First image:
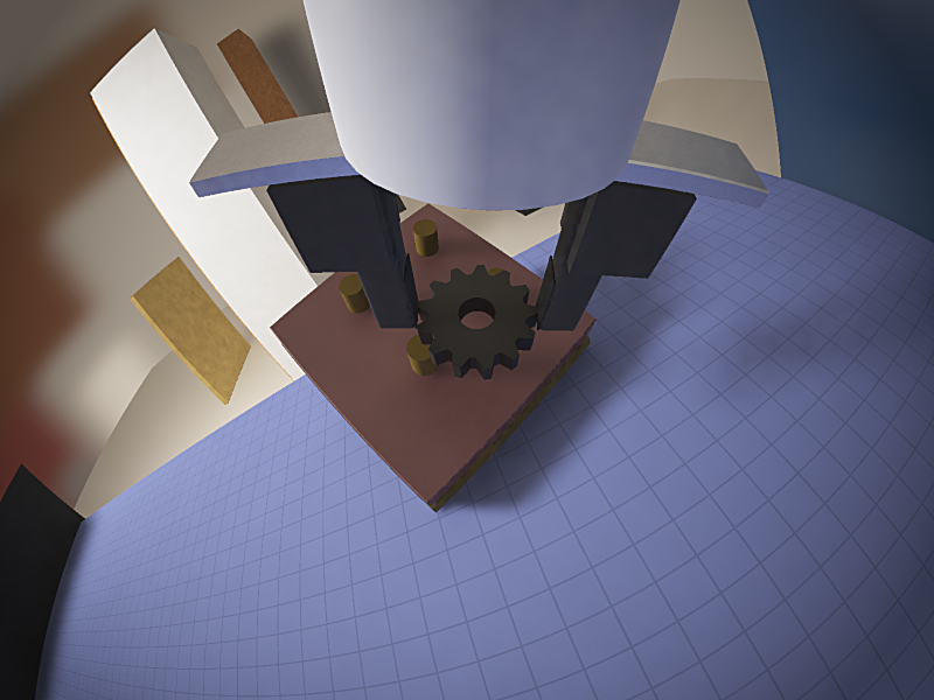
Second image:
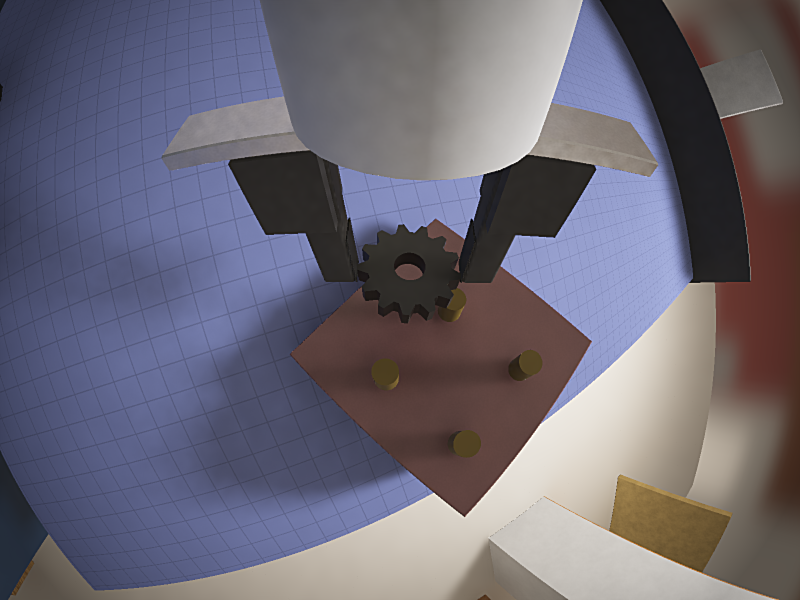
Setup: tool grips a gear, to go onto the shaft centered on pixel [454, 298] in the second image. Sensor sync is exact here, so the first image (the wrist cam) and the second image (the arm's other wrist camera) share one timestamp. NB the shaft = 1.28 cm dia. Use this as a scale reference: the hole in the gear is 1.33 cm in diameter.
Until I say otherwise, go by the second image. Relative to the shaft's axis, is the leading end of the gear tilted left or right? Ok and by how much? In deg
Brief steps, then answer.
Leading end at [408, 276]
10 mm back along its center line: [409, 265]
If it were straight, that would be at [408, 265]
The difference has a component of 1.0 px right
At about 2.39 px/mm, that's 1.0 / 2.39 = 0.4 mm
Its tail end leans asin(0.4 / 10) = 2° that way, so its leading end points left
Final answer: left, 2 deg
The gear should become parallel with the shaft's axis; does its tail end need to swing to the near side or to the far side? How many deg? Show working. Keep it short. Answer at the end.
Leading end at [408, 276]
10 mm back along its center line: [409, 265]
If it were straight, that would be at [408, 265]
The difference has a component of 0.2 px to the far side
At about 2.08 px/mm, that's 0.2 / 2.08 = 0.1 mm
Its tail end leans asin(0.1 / 10) = 1° that way, so its leading end points to the near side
Final answer: near side, 1 deg
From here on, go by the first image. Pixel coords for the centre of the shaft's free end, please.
[421, 347]
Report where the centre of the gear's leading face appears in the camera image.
[477, 326]
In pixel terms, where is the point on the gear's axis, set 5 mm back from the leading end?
[477, 319]
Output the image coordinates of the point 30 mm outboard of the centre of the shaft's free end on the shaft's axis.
[412, 310]
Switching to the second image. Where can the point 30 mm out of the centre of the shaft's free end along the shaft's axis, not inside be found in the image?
[465, 269]
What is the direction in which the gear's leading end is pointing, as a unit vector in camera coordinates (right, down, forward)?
[-0.03, 0.41, 0.91]
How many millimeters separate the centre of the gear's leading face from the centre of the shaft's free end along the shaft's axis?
20.8 mm
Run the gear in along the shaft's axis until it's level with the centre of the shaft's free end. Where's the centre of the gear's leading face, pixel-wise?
[406, 296]
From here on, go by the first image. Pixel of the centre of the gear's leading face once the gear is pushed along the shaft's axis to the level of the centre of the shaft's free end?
[476, 350]
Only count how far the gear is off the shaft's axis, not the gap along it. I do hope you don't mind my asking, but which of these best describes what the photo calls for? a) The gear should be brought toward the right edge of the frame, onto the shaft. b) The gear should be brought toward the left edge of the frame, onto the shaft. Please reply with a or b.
b
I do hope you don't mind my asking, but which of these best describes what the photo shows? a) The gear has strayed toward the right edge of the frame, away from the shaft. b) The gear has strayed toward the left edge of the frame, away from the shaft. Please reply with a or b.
a
